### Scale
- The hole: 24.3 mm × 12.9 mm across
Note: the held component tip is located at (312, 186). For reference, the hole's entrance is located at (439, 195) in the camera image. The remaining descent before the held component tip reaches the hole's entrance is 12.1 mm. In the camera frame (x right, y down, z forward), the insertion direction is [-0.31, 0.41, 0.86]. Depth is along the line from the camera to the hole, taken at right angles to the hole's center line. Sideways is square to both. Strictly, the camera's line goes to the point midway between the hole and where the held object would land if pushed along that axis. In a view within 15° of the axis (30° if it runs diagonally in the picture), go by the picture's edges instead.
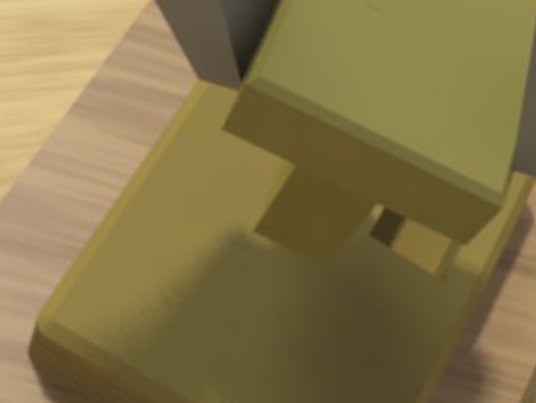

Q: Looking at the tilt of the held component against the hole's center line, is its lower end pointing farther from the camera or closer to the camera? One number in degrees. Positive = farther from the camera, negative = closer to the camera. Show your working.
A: Lower end at (312, 186)
30 mm back along its center line: (392, 72)
If it were straight, that would be at (382, 77)
The difference has a component of 10.1 px farther from the camera
At about 6.93 px/mm, that's 10.1 / 6.93 = 1.5 mm
Its top leans asin(1.5 / 30) = 3° that way, so its lower end points closer to the camera
So: -3
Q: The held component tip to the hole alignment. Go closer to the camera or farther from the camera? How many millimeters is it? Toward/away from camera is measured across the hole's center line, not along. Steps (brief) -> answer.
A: Lower end at (312, 186), hole at (439, 195)
Gap along the axis ≈ 12.1 mm
Pushed straight in, it lands at (289, 222)
Its miss has a component of 110.4 px closer to the camera
Scale that way ≈ 5.87 px/mm
Offset = 110.4 / 5.87 = 18.8 mm
So: farther, 18.8 mm
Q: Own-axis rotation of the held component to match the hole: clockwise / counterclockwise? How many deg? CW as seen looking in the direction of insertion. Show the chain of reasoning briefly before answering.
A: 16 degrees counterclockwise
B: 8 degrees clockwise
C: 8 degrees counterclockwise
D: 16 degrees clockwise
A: Across its lower end, its midline runs from (284, 172) to (340, 199)
Matched to the hole, that would run from (286, 169) to (339, 202)
So it's rolled about 8° counterclockwise
So: B
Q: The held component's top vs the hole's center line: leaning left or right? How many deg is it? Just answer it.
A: right, 1 degree
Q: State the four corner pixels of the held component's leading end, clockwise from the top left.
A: (307, 116), (361, 143), (318, 258), (260, 231)
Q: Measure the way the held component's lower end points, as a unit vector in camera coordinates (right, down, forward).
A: [-0.35, 0.43, 0.83]
